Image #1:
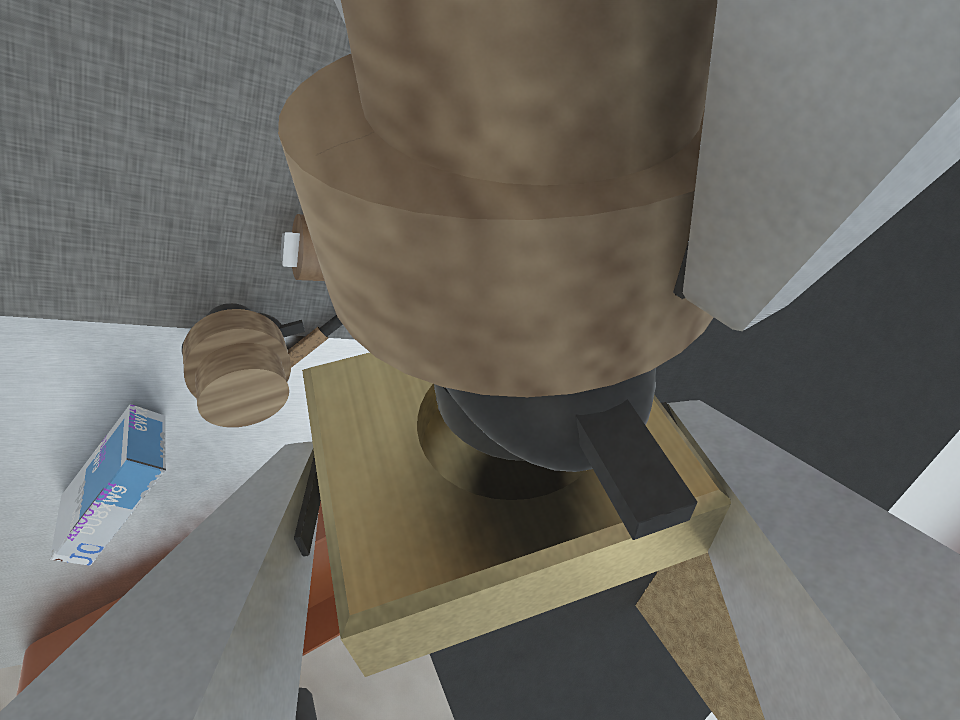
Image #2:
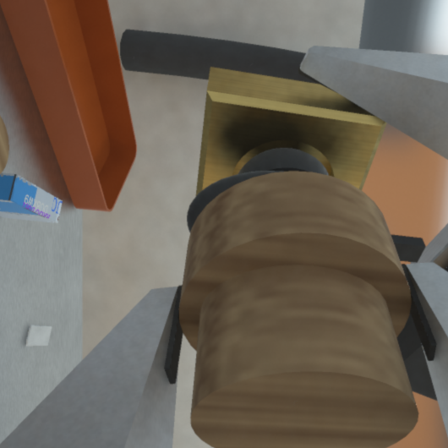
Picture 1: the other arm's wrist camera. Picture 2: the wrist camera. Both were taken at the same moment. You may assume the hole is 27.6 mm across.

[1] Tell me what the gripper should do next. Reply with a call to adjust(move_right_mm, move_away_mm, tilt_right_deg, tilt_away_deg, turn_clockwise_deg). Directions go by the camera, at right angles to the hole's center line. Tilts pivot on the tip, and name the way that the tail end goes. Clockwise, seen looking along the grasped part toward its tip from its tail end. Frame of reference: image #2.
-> adjust(0.2, 2.2, 0, -1, 0)
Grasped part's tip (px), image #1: [521, 392]
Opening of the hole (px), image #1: [510, 416]
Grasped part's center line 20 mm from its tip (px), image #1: [522, 282]
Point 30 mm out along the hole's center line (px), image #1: [508, 243]
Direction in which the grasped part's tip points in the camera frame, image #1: [0.05, 0.70, 0.72]
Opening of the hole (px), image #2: [282, 185]
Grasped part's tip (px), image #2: [282, 186]
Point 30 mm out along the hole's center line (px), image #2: [291, 265]
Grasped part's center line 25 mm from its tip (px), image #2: [289, 255]
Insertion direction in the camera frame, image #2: [-0.04, -0.62, 0.78]
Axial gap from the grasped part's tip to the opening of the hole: 3.7 mm
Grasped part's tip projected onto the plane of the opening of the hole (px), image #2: [281, 178]
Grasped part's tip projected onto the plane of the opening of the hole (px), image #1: [521, 409]
